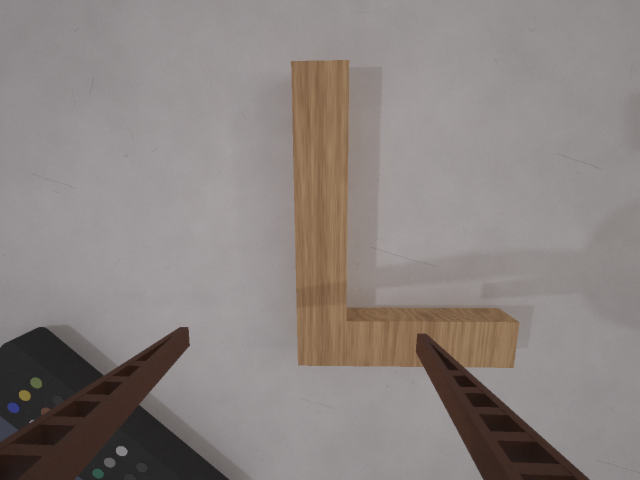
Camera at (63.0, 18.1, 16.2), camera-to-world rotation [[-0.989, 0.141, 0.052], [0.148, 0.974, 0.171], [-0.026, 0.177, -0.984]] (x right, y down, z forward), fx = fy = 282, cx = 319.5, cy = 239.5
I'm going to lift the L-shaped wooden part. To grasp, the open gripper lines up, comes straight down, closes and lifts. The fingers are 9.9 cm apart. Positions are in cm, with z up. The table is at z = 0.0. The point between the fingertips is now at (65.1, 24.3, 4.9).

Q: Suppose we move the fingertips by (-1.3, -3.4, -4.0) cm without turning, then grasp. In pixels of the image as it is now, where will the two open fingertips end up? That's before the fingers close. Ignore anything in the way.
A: (233, 241) and (412, 244)

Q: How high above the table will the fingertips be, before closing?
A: 0.9 cm

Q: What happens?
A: It's held firmly, and lifts cleanly.
